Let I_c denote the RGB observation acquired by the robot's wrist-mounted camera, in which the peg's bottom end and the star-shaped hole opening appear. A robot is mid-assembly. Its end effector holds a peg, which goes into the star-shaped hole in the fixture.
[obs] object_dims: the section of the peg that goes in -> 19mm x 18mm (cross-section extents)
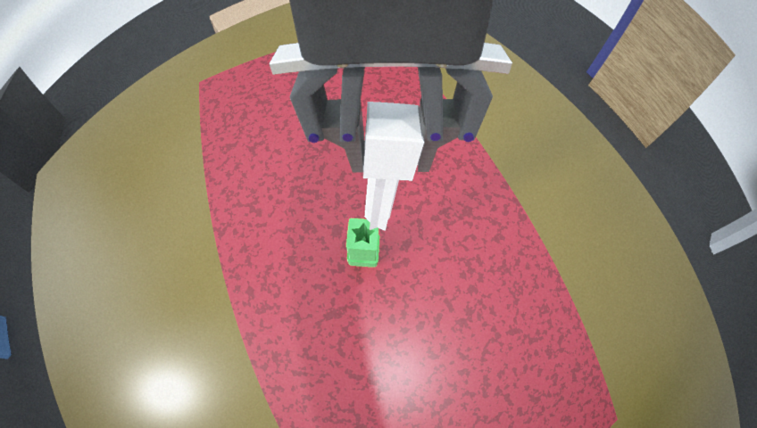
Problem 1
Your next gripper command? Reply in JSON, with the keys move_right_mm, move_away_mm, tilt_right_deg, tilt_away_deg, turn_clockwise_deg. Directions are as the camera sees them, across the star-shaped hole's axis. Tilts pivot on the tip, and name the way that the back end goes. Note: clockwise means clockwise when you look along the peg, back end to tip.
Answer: {"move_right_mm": -10.8, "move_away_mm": -6.6, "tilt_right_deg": -3, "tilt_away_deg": -5, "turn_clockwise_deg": 3}
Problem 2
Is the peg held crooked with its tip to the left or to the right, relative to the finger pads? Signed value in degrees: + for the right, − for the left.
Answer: -6
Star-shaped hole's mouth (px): x=362, y=233
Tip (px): x=377, y=220
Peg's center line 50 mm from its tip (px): x=383, y=183
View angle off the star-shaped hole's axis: 19°
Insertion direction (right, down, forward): [-0.04, 0.39, 0.92]
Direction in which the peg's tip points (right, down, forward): [-0.08, 0.47, 0.88]
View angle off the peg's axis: 27°
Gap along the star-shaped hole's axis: 11.7 mm
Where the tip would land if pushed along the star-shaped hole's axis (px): x=376, y=226
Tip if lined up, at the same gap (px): x=362, y=228
